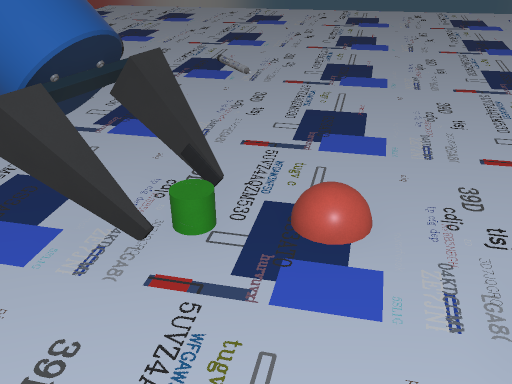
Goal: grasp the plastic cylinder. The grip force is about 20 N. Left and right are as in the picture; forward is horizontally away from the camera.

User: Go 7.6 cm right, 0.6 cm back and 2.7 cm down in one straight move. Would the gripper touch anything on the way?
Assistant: Yes
